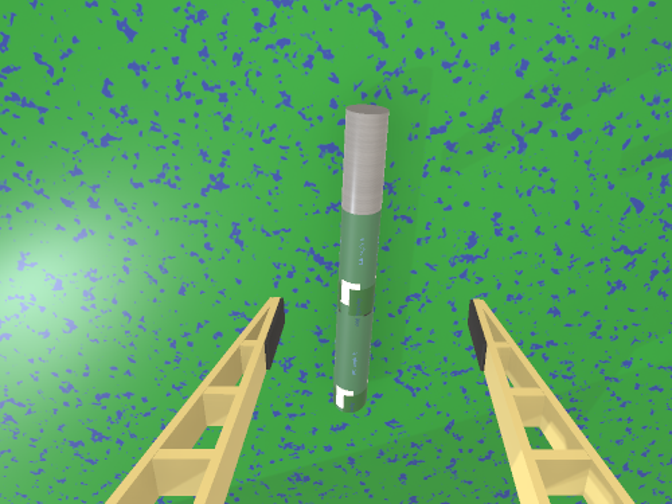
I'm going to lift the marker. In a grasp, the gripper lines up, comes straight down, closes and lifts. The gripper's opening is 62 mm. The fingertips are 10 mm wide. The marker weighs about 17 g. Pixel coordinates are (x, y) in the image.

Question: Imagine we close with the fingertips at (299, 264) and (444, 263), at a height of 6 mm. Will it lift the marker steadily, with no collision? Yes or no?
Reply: Yes
